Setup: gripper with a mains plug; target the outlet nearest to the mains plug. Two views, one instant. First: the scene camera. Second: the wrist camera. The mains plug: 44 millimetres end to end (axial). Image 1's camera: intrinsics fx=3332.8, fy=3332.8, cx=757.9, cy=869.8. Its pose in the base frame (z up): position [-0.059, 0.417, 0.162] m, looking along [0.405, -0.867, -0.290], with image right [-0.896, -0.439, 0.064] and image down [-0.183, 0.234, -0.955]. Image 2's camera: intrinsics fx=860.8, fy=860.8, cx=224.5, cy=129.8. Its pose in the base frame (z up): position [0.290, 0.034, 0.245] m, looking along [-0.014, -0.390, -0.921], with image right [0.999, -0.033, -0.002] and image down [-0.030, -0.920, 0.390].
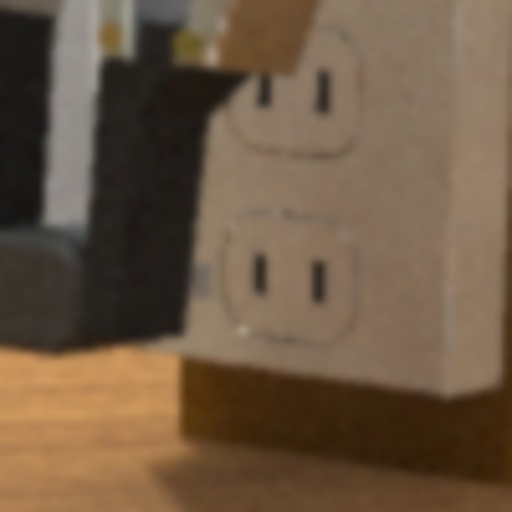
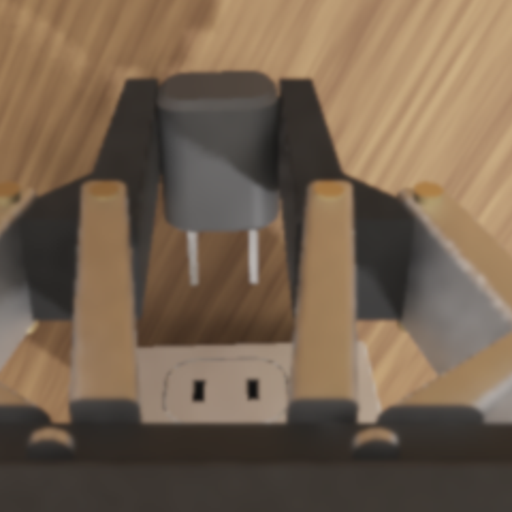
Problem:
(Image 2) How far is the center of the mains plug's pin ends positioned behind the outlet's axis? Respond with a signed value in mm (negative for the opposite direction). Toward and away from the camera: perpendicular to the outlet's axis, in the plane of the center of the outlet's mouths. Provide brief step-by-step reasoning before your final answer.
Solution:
Image 2: tip at (224, 276), outlet at (225, 389)
Image 1: tip at (180, 274), outlet at (289, 278)
Let g be the gap along the axis, d the offset away from image 2's camera, and s the offset to the right in image 2
s ≈ 0.7 mm
In image 2 it looks 23.4 mm out along the axis: 0.77 g + 0.64 d = 23.4
In image 1 it looks -3.2 mm across the axis (down is positive): 0.98 d - 0.2 s = -3.2
Solving: g = 33.0 mm, d = -3.1 mm
=> -3.1
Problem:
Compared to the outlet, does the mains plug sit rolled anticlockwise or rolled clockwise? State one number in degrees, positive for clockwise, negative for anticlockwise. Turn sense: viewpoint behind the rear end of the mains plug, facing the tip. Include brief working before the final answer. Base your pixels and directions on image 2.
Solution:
Across its tip, its midline runs from (191, 277) to (257, 275)
Matched to the outlet, that would run from (191, 277) to (257, 275)
So it's rolled about 0°
=> 0
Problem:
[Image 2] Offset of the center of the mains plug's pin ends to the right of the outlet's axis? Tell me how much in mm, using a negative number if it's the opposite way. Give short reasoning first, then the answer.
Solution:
Tip at (224, 276), outlet at (225, 389)
Gap along the axis ≈ 33.0 mm
Pushed straight in, it lands at (229, 398)
Its miss has a component of 2.8 px to the right
Scale that way ≈ 4.29 px/mm
Offset = 2.8 / 4.29 = 0.7 mm
=> 0.7
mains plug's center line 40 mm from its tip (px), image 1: (36, 293)
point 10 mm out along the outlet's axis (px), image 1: (258, 282)
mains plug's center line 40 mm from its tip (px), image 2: (217, 104)
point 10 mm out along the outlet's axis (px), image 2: (224, 355)
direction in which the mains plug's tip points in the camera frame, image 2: [0.03, 0.92, 0.39]
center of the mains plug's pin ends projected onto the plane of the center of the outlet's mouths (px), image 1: (286, 260)
